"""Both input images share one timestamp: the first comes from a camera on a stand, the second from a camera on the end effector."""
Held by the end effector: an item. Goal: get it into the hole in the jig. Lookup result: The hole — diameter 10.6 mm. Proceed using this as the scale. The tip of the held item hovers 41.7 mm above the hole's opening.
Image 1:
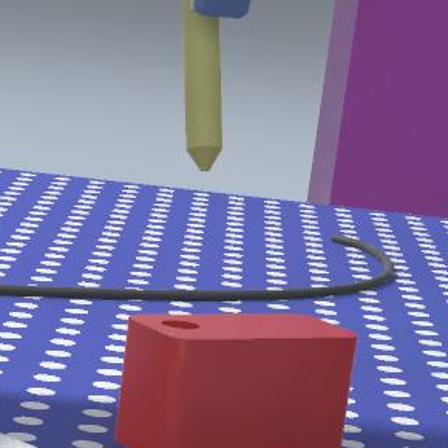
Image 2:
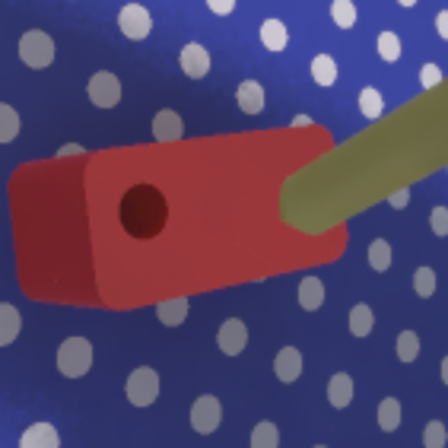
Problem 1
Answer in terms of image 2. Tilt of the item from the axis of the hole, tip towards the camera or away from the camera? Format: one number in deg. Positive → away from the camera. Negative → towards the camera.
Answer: 1
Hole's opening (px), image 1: (180, 324)
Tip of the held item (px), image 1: (205, 171)
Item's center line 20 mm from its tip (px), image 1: (202, 94)
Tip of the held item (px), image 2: (285, 216)
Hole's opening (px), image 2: (143, 211)
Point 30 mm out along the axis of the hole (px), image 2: (237, 206)
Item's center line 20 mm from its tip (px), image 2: (366, 168)
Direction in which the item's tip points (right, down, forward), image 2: [-0.53, 0.44, 0.72]
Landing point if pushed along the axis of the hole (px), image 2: (146, 221)
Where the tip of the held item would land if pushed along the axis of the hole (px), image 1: (185, 326)
